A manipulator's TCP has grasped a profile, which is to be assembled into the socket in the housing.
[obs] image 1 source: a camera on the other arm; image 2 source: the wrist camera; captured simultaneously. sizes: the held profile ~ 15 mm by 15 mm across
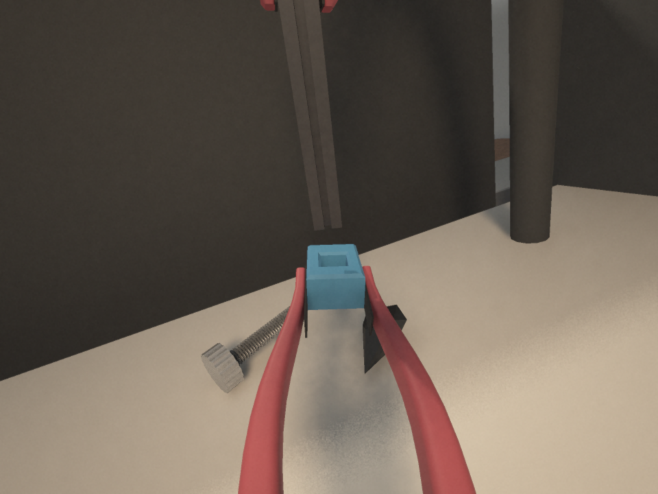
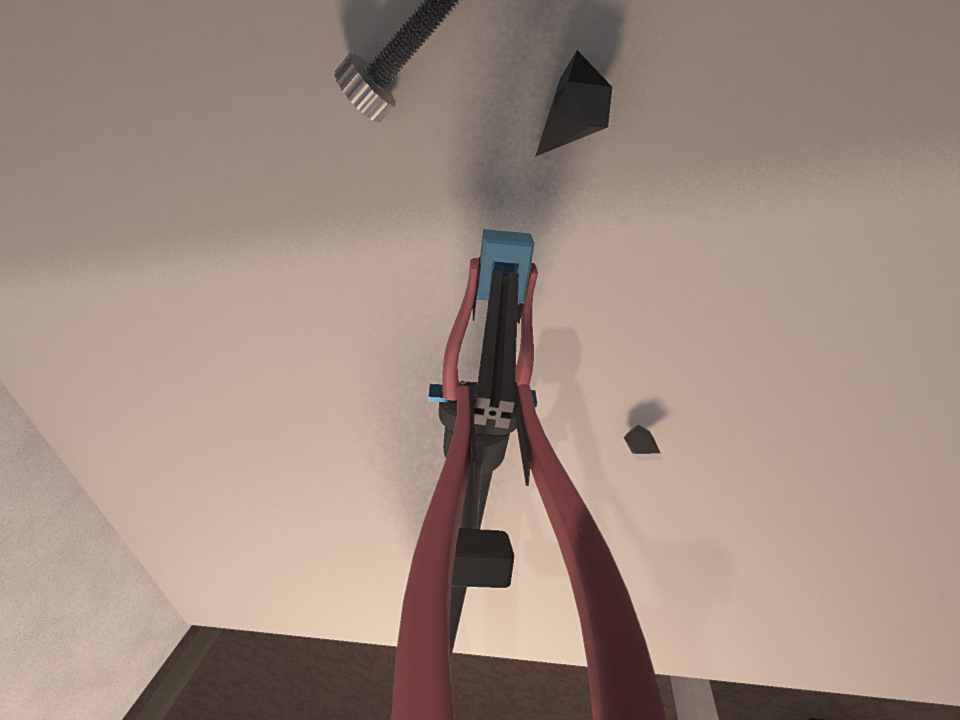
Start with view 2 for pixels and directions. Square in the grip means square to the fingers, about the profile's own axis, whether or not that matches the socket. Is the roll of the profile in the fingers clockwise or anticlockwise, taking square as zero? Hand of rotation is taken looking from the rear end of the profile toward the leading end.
Clockwise
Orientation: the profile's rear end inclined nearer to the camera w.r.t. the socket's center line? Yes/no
No
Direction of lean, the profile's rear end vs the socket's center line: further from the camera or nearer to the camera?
Further
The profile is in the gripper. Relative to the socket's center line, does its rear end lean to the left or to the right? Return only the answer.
Left
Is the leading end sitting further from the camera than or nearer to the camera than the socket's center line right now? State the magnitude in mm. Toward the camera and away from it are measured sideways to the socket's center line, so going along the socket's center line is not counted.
4.5 mm nearer
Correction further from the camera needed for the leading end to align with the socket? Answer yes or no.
Yes
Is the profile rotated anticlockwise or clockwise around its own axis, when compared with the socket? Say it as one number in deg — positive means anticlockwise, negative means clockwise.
-1
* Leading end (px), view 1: (327, 222)
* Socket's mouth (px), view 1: (334, 258)
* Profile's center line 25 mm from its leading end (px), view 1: (322, 179)
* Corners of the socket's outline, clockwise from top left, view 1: (320, 253), (346, 252), (348, 264), (321, 265)
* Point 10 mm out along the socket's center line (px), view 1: (334, 242)
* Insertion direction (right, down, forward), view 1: [0.01, 0.91, 0.42]
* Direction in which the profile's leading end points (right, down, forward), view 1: [0.11, 0.85, 0.52]
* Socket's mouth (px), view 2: (505, 275)
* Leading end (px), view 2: (503, 282)
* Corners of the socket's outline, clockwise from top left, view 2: (495, 262), (519, 264), (515, 287), (492, 285)
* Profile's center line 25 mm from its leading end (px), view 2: (501, 305)
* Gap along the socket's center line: 20.8 mm
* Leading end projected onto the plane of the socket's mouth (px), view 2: (501, 269)
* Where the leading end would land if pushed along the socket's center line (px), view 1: (328, 256)
